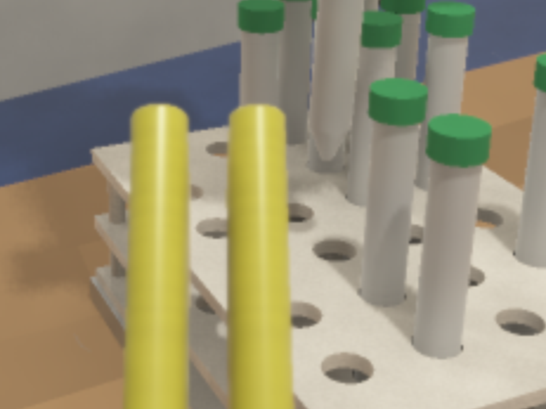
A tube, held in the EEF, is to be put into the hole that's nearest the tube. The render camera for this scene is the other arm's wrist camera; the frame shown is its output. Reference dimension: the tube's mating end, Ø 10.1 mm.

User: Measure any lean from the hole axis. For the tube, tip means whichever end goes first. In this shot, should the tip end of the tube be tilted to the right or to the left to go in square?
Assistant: It should be tilted to the right.
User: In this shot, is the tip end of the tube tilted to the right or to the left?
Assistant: It's tilted to the left.
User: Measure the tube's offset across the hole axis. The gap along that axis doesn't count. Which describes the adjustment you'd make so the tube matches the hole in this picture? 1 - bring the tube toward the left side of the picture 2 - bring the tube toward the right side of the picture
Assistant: 2
